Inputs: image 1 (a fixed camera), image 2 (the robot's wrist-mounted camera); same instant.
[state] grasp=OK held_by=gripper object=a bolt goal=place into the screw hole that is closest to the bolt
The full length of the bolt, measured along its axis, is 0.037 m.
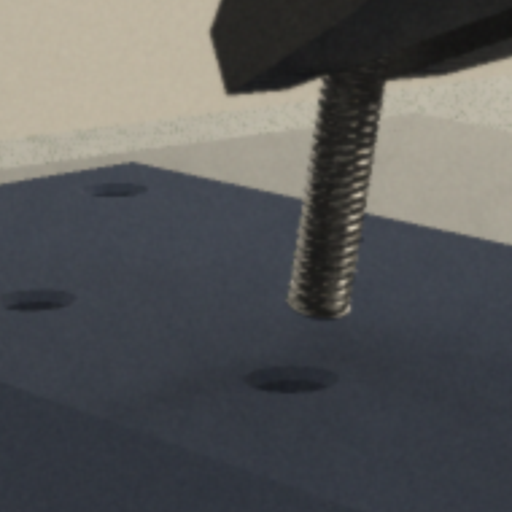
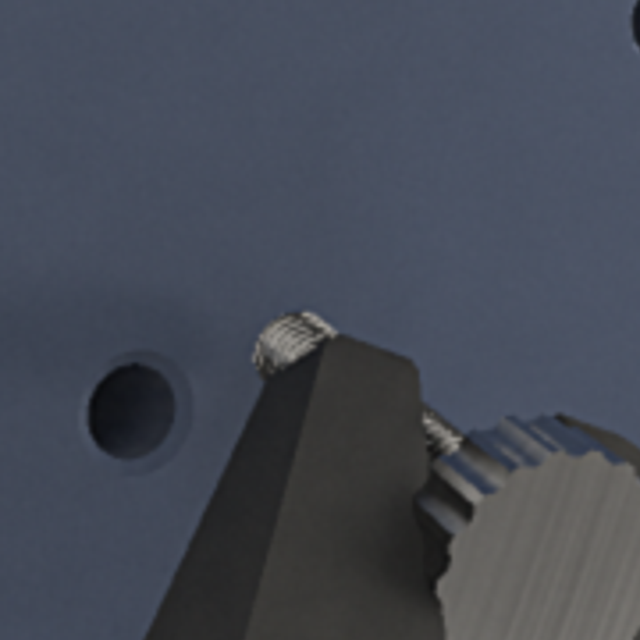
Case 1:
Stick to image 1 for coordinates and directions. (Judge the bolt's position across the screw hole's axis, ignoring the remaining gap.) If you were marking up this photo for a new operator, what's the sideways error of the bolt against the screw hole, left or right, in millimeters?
Right, 2.5 mm
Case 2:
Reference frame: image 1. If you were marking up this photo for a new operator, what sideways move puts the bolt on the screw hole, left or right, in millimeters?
Left, 2.5 mm
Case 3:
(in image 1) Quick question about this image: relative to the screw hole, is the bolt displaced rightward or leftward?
It's displaced rightward.
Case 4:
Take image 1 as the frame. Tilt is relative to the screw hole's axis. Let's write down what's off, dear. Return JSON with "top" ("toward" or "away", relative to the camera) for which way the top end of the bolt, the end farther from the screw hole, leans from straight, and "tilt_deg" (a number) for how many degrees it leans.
{"top": "toward", "tilt_deg": 11}
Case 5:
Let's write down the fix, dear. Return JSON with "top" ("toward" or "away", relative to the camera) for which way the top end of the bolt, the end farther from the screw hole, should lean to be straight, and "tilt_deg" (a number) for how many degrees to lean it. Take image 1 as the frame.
{"top": "away", "tilt_deg": 11}
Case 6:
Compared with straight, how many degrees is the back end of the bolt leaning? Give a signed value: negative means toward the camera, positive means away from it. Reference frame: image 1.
-11°
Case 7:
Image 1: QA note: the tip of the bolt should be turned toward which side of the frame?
Right
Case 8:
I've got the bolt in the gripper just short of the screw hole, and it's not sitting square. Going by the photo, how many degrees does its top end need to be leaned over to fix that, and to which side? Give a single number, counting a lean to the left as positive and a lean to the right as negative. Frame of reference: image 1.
9°
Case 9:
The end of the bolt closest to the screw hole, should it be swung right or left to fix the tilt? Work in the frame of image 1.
It should be swung right.
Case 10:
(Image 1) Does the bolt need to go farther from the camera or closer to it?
Closer to the camera, by 10.5 mm.
